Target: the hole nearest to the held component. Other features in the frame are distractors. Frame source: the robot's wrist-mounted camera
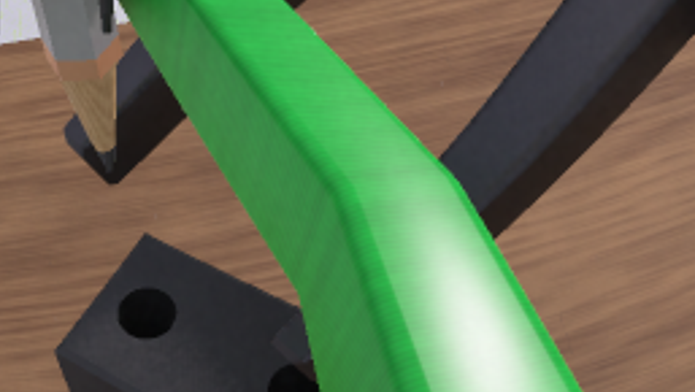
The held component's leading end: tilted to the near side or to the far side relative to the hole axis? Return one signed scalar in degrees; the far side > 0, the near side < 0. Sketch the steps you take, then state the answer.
If it were straight, the held component would be seen about 35° from end-on
It's seen about 39° from end-on
Its tail end leans 39 - 35 = 4° to the far side, so its leading end points to the near side
Answer: -4
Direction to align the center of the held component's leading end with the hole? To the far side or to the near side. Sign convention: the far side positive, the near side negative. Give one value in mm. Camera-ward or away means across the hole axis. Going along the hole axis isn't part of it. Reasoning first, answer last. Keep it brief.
Leading end at [110, 169], hole at [146, 313]
Gap along the axis ≈ 51.8 mm
Pushed straight in, it lands at [138, 320]
Its miss has a component of 5.7 px to the near side
Scale that way ≈ 4.55 px/mm
Offset = 5.7 / 4.55 = 1.3 mm
Answer: +1.3
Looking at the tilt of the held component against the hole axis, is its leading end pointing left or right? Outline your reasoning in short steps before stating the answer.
Leading end at [110, 169]
30 mm back along its center line: [76, 24]
If it were straight, that would be at [86, 33]
The difference has a component of 8.4 px left
At about 7.9 px/mm, that's 8.4 / 7.9 = 1.1 mm
Its tail end leans asin(1.1 / 30) = 2° that way, so its leading end points right
Answer: right
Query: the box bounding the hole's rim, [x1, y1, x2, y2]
[117, 287, 176, 339]
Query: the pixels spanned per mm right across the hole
5.2
